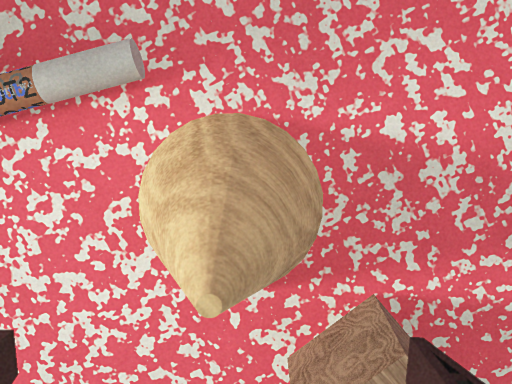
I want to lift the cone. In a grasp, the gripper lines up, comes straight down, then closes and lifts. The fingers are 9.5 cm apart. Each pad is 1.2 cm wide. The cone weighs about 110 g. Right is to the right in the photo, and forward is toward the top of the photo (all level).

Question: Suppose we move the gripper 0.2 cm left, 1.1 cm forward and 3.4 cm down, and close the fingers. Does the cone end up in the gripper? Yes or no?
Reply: Yes
